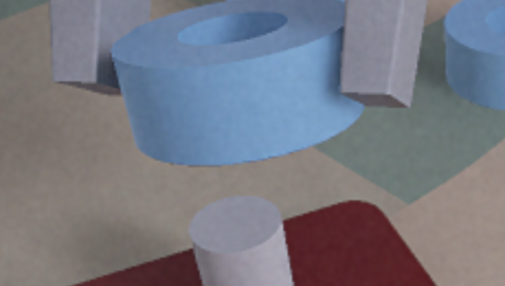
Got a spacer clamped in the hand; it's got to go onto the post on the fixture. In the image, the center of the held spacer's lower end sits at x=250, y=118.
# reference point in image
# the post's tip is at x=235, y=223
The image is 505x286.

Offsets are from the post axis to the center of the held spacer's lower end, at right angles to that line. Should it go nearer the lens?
Yes
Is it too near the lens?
No
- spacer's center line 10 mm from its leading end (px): x=239, y=61
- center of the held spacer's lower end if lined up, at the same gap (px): x=215, y=129
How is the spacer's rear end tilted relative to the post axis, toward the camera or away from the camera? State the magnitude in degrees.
11.3 deg away
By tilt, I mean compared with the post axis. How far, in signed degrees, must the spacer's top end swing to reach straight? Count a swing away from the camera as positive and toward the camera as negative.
-11.3°
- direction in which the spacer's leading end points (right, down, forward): [0.12, 0.87, 0.48]
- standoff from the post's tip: 20 mm
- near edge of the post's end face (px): x=240, y=251
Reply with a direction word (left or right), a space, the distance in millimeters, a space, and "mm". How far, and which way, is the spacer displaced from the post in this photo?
right 6 mm
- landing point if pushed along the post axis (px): x=268, y=212
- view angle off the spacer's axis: 70.7 deg
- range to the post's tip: 17.1 cm
